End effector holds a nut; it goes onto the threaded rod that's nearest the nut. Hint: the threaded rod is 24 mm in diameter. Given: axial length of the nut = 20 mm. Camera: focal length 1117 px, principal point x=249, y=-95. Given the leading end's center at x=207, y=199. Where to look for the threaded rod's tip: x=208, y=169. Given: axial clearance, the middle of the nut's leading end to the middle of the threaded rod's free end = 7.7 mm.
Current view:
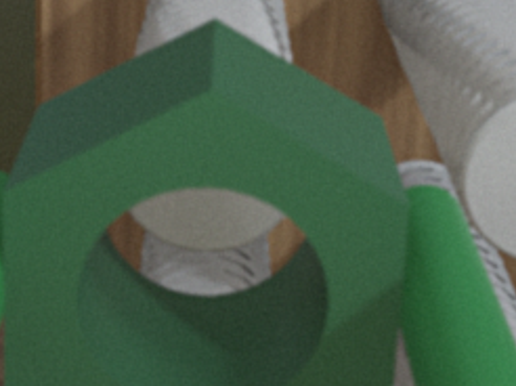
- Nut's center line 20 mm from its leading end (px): x=203, y=300
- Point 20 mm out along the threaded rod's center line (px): x=204, y=257
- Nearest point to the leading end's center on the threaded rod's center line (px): x=207, y=200
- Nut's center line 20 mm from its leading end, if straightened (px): x=203, y=299
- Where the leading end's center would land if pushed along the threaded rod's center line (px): x=209, y=169
